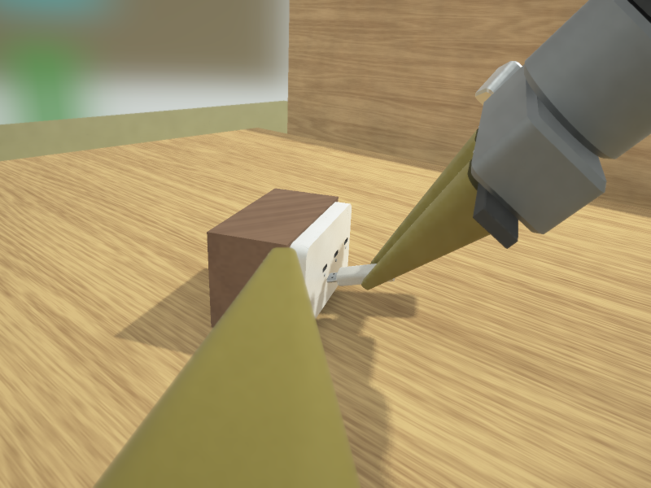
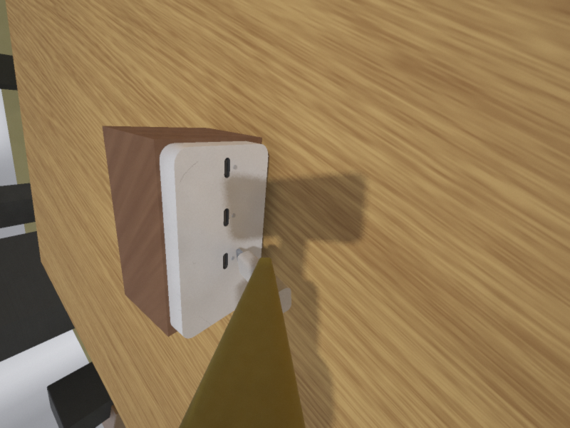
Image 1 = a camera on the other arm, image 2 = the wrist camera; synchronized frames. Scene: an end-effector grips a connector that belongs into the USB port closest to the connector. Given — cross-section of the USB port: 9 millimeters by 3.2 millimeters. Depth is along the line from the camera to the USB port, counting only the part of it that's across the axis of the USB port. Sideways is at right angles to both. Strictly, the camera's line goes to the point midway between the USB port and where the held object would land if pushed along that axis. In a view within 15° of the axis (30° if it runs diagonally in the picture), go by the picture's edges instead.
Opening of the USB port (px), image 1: (324, 268)
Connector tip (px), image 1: (328, 278)
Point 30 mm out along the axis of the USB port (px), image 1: (374, 276)
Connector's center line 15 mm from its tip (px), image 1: (352, 275)
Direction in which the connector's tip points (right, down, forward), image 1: [-0.92, 0.12, 0.37]
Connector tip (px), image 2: (238, 255)
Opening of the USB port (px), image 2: (225, 261)
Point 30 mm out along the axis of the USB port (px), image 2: (271, 287)
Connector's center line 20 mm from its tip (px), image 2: (258, 275)
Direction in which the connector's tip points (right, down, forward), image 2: [-0.57, -0.35, 0.74]
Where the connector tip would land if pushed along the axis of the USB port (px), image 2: (235, 253)
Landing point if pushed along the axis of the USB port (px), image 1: (325, 277)
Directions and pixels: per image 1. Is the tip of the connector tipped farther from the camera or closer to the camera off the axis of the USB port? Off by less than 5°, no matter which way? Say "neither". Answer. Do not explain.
Farther
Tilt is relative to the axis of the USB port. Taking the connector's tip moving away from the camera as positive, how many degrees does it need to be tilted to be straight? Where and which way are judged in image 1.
-8°
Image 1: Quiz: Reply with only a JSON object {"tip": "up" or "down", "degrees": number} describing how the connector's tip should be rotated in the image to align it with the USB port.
{"tip": "up", "degrees": 15}
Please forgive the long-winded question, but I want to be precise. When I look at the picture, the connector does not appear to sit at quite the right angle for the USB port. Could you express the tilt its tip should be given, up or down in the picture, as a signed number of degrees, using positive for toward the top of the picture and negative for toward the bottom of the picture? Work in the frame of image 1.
+15°
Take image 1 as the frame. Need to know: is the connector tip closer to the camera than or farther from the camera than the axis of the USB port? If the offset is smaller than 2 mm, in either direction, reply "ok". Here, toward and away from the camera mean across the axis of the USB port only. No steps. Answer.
Farther
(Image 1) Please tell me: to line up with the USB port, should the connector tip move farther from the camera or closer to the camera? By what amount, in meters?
0.0044 m closer
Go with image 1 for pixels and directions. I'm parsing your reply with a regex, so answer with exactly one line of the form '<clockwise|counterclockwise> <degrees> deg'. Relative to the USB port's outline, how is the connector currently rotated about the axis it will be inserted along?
counterclockwise 10 deg
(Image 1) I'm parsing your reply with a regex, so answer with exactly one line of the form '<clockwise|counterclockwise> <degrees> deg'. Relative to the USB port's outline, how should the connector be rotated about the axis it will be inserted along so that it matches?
clockwise 10 deg
